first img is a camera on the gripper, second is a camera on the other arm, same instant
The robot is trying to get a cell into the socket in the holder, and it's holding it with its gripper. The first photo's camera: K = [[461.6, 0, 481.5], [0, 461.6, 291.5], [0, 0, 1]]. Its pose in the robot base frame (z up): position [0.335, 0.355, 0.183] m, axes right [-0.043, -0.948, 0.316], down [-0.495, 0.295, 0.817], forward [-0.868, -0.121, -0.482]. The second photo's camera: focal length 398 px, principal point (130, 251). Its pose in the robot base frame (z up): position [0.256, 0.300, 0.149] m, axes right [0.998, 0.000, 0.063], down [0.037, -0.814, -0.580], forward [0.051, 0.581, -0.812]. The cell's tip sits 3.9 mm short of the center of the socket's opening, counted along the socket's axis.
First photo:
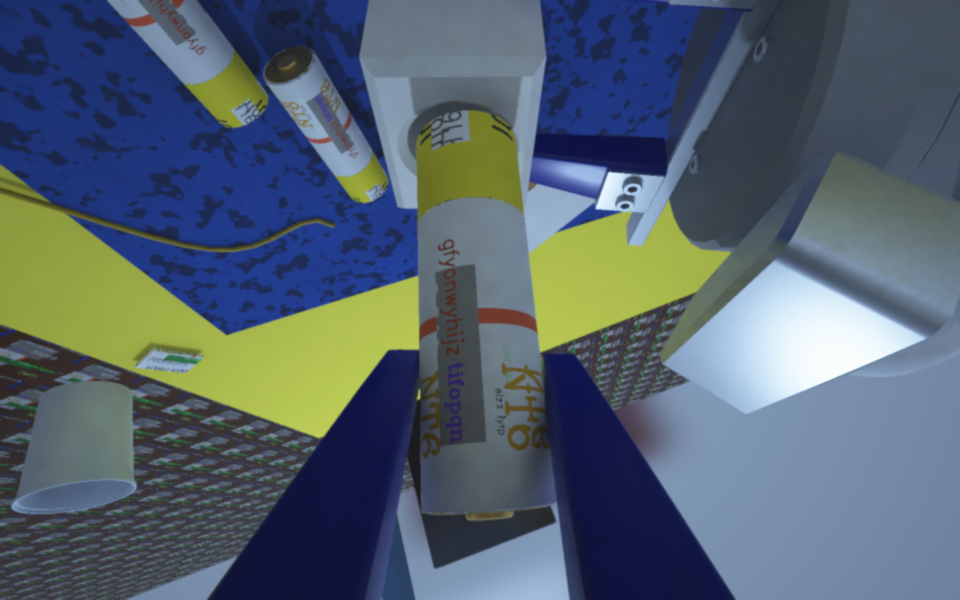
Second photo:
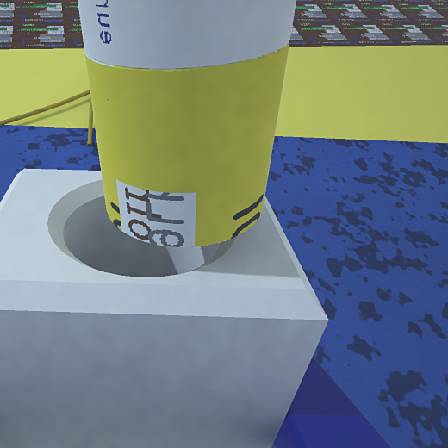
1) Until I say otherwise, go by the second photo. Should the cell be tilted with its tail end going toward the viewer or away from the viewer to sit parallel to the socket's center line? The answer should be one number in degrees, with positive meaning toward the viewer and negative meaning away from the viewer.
-3
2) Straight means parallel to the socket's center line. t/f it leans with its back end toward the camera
true
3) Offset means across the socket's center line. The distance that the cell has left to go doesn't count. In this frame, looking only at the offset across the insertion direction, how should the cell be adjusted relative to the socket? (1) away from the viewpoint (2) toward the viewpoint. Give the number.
1
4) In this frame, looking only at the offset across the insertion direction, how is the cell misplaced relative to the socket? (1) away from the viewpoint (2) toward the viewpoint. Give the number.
2
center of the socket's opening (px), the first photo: (458, 150)
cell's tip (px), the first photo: (466, 145)
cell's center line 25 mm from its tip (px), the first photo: (473, 250)
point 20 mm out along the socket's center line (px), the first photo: (457, 222)
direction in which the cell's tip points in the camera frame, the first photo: [-0.06, -0.93, 0.37]
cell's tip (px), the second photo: (182, 201)
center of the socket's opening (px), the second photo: (142, 217)
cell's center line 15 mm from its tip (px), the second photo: (183, 88)
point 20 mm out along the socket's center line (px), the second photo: (148, 70)
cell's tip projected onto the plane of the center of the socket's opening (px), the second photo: (180, 225)
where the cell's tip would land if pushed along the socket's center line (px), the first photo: (466, 132)
